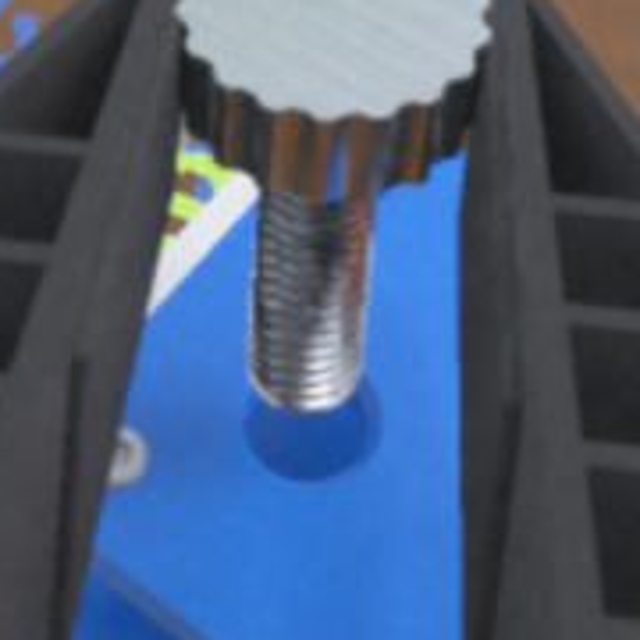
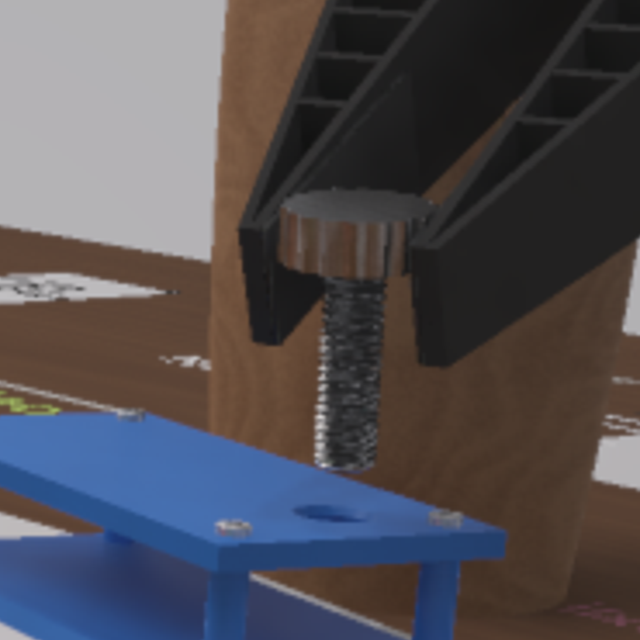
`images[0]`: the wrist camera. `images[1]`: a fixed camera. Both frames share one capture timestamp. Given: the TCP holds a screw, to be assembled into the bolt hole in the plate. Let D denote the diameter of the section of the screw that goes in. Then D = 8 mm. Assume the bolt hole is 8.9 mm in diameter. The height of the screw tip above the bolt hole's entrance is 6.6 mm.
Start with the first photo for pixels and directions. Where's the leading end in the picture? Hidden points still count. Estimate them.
(302, 368)
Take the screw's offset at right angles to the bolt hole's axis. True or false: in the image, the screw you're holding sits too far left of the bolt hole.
True
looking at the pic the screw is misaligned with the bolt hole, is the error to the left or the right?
to the left
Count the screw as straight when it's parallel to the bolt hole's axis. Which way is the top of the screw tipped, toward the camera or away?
away
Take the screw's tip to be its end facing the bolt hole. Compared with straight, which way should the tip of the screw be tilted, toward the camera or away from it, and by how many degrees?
Away from the camera, 8°
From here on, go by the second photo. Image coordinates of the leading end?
(345, 463)
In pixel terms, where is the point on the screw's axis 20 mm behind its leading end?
(353, 311)
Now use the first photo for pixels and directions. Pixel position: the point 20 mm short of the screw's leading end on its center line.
(320, 161)
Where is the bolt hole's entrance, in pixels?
(306, 416)
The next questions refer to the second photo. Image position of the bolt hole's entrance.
(334, 513)
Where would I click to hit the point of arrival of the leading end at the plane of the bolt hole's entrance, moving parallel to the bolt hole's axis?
(340, 514)
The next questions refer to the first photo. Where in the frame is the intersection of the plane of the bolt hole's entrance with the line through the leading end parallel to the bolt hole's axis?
(297, 419)
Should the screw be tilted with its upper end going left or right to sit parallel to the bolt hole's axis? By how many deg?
1 degree right
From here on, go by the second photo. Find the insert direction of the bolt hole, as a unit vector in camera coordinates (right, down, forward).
[-0.04, 0.97, 0.25]
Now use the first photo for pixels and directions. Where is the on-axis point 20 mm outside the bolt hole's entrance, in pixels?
(325, 253)
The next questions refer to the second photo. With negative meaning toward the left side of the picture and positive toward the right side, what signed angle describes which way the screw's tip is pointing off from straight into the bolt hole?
+2°
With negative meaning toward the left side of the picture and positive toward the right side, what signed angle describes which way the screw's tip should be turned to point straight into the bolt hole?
-2°
